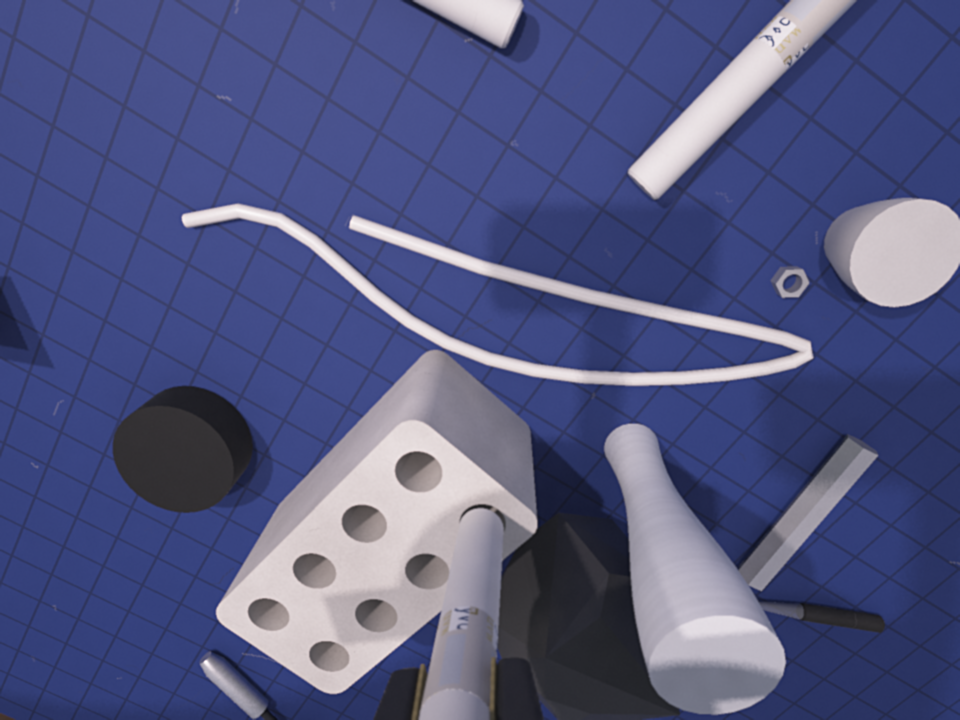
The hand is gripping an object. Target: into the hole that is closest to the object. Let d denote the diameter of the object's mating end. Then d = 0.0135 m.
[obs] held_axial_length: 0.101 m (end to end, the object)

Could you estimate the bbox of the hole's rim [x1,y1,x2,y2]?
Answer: [459, 504, 505, 542]
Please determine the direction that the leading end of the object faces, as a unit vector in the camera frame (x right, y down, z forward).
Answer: [0.08, -0.22, 0.97]
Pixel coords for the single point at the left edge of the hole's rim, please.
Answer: (459, 522)
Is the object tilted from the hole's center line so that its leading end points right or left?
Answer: Right
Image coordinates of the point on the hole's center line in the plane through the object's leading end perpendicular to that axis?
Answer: (482, 530)
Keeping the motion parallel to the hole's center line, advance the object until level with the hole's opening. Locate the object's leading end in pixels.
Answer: (481, 520)
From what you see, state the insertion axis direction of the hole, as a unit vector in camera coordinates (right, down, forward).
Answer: [0.06, -0.38, 0.92]
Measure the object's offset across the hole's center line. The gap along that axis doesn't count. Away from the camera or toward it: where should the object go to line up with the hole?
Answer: Away from it
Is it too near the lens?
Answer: Yes
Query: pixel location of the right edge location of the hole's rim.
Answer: (506, 525)
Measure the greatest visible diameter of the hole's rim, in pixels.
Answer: 47 px
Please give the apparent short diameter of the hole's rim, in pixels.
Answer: 39 px
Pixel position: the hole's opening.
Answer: (482, 523)
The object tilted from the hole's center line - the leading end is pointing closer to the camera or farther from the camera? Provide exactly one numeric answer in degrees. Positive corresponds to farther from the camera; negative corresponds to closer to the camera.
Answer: 9.2
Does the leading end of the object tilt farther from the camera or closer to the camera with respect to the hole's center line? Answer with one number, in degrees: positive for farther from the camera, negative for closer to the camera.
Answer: 9.2
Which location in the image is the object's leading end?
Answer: (481, 527)
